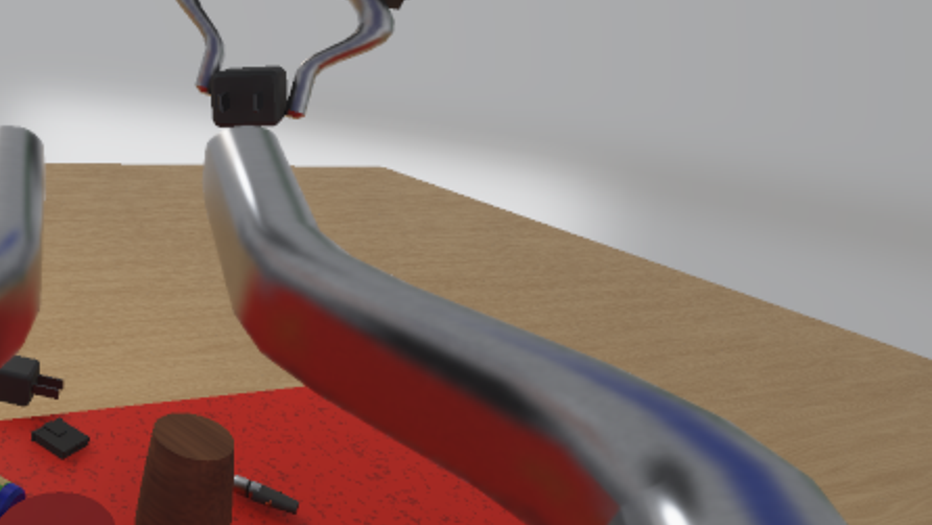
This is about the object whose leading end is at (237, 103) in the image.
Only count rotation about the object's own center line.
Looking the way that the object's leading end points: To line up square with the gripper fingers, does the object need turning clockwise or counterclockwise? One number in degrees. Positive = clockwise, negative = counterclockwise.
-17
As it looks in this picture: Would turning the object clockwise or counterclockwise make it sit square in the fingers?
Clockwise
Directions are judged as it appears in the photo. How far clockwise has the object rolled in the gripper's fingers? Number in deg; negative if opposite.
-17
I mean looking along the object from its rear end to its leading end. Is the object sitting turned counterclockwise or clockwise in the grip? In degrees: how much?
17° clockwise
